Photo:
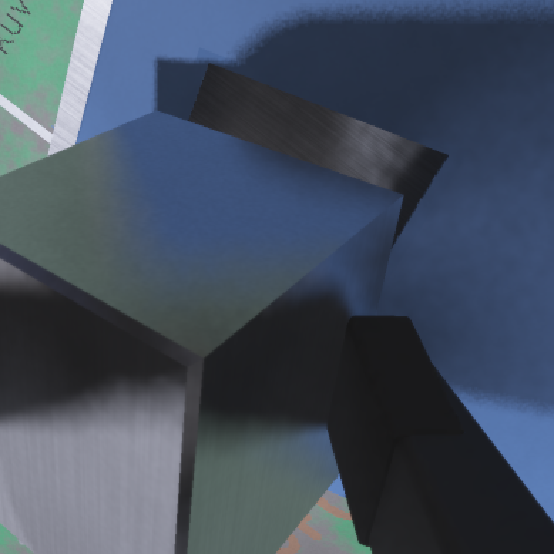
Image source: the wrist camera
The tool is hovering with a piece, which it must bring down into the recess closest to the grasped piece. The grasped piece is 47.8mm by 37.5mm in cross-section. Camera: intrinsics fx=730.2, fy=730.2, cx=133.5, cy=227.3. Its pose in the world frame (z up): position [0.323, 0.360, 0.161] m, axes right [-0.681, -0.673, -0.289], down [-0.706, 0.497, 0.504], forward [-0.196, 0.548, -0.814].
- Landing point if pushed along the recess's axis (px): (269, 228)
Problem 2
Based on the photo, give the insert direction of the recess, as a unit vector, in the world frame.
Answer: [0.00, 0.00, -1.00]
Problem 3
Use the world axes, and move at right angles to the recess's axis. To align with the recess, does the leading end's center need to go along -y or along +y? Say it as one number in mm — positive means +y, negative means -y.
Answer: 1.2
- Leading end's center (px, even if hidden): (252, 293)
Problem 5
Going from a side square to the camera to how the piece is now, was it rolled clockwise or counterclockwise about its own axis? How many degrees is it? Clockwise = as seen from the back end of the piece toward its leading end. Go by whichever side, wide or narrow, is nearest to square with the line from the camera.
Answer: 35° counterclockwise
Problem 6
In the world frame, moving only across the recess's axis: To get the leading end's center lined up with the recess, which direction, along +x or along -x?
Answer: -x
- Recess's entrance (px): (266, 234)
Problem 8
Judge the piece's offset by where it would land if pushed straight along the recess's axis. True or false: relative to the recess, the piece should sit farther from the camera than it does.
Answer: True
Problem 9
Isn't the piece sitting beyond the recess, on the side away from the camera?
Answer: No
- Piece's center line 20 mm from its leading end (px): (166, 360)
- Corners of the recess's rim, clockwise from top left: (207, 64), (449, 157), (315, 375), (125, 294)
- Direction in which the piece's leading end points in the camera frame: [0.66, -0.38, 0.65]
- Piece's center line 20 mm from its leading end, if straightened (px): (227, 385)
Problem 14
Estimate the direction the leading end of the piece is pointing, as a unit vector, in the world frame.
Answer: [-0.31, -0.28, -0.91]
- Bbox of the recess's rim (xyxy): [125, 64, 449, 375]
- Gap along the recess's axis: 19.0 mm
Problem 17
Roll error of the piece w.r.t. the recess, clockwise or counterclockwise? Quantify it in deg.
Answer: 16° counterclockwise
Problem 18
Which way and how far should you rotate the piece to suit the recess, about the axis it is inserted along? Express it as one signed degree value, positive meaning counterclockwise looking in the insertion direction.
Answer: -16°
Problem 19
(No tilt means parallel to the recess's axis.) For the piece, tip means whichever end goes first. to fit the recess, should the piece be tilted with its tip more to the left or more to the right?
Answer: left
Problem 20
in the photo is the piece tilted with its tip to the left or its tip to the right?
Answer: right
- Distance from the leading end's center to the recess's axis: 1.3 mm
